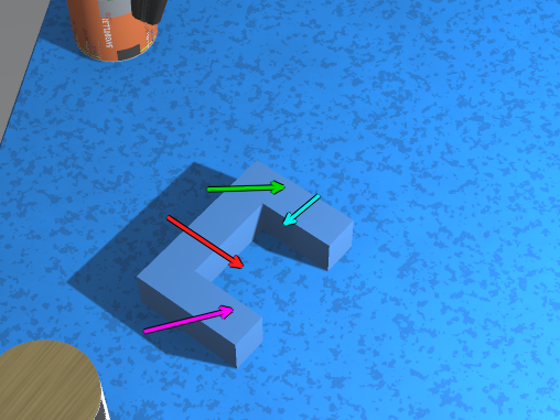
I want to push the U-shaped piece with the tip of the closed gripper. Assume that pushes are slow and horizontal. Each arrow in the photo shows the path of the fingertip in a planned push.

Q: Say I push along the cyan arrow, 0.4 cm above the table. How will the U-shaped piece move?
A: It slides along with almost no turn.
